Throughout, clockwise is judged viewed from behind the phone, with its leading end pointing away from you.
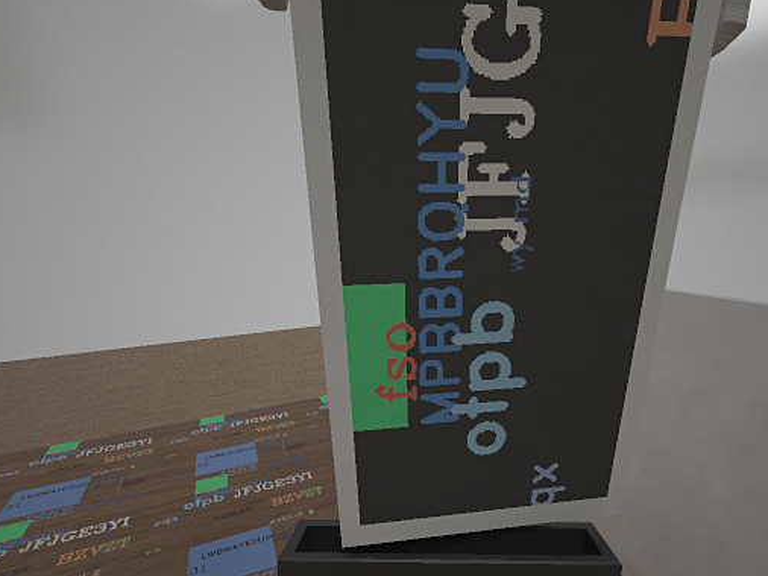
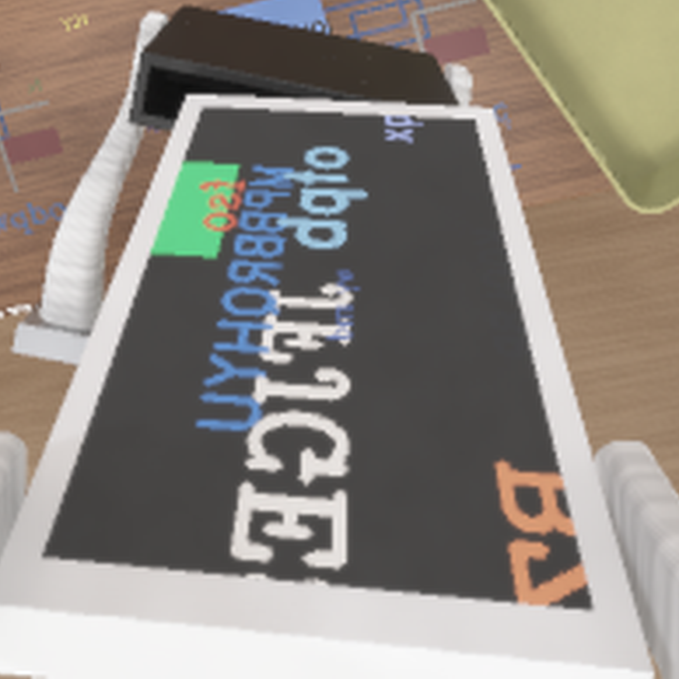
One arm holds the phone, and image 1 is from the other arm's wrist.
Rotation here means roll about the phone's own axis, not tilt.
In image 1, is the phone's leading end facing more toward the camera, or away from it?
Away
